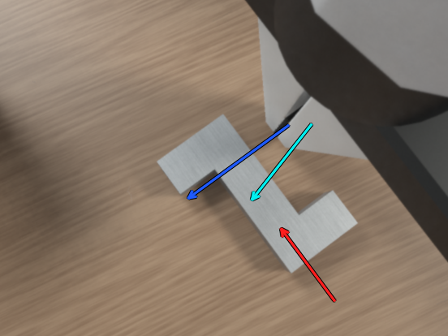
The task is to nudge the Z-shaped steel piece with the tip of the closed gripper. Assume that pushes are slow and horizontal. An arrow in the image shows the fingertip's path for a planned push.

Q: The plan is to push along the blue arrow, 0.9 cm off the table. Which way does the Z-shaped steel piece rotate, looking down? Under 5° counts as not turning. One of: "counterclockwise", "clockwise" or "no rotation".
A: counterclockwise
